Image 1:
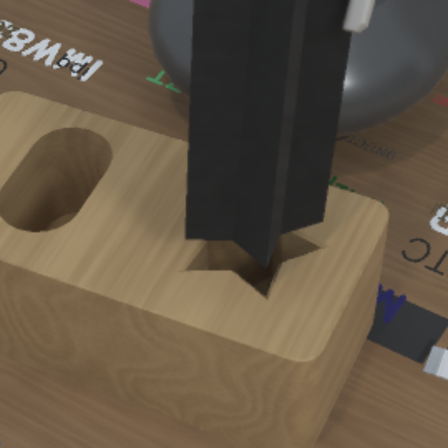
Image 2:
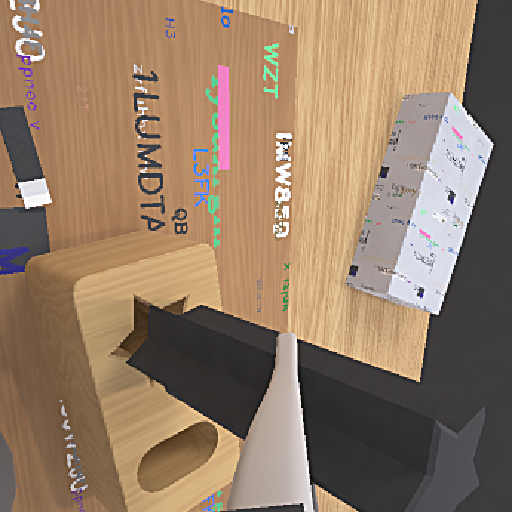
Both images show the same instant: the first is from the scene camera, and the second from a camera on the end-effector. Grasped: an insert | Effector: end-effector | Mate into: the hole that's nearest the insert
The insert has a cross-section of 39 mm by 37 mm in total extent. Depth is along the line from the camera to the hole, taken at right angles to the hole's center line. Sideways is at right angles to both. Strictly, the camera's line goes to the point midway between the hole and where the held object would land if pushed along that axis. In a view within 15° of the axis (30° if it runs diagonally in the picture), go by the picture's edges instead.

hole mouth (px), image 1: (248, 240)
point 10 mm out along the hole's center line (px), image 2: (170, 343)
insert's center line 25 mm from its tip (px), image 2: (205, 360)
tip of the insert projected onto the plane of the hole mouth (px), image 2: (157, 337)
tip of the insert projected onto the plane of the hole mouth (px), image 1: (248, 240)
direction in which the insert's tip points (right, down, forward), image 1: [-0.01, 0.60, 0.80]
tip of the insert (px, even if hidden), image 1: (249, 217)
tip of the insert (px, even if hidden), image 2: (170, 343)
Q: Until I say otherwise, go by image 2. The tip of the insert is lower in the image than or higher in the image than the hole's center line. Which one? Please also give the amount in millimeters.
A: 0.0 mm
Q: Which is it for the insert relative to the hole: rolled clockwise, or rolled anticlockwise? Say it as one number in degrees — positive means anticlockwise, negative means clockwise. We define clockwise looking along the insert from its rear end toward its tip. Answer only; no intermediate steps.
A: 0
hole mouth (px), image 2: (157, 337)
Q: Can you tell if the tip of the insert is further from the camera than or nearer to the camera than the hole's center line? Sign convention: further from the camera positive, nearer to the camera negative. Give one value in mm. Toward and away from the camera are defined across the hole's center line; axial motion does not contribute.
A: 0.1
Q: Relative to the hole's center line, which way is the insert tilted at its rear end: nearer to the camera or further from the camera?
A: nearer
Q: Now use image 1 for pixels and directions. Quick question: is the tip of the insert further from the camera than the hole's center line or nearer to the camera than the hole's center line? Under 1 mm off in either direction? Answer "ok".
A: ok
